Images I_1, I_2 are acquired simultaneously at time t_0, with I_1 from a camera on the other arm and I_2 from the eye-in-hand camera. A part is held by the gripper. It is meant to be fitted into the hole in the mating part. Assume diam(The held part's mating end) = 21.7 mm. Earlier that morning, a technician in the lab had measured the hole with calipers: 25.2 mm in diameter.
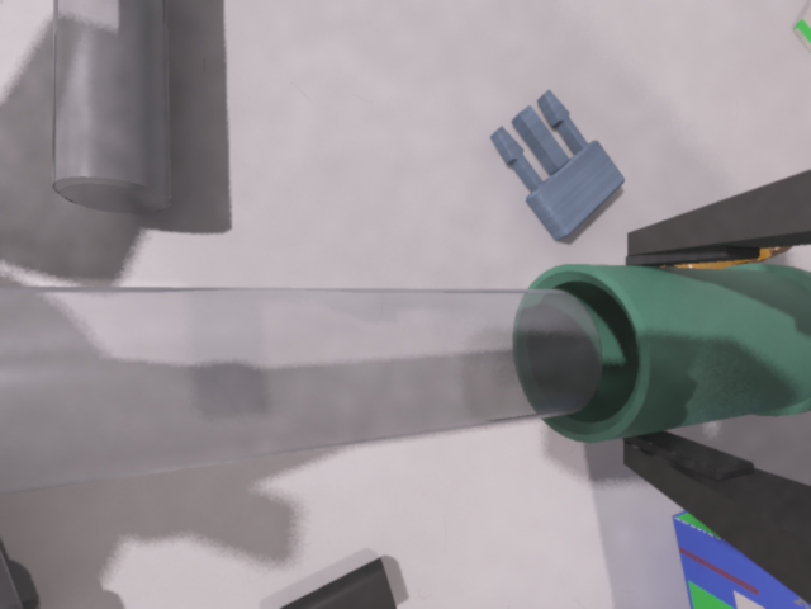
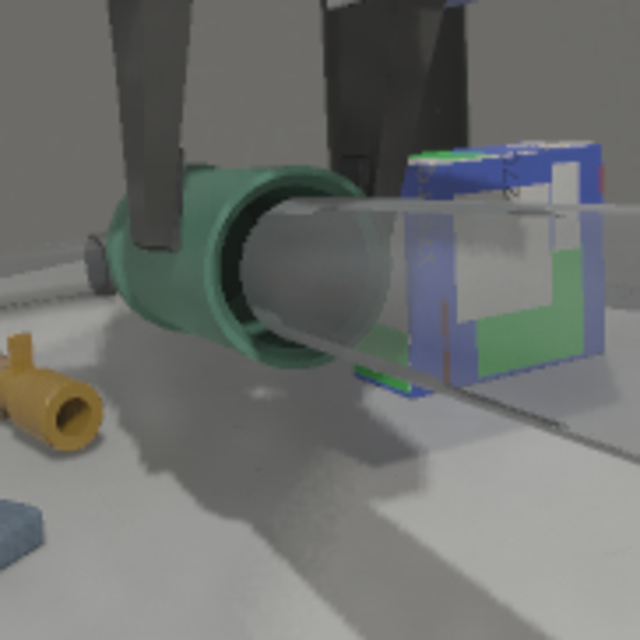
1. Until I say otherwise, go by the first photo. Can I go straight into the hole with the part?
Yes. It's lined up and straight, so slide it straight in.
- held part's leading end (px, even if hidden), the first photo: [555, 350]
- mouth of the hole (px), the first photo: [566, 351]
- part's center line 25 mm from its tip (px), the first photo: [424, 359]
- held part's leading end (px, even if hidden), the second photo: [306, 268]
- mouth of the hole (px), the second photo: [300, 267]
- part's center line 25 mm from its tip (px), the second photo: [387, 283]
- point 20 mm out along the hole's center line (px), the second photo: [361, 278]
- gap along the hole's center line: 2.5 mm
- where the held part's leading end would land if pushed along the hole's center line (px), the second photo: [299, 267]
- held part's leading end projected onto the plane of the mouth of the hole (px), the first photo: [566, 349]
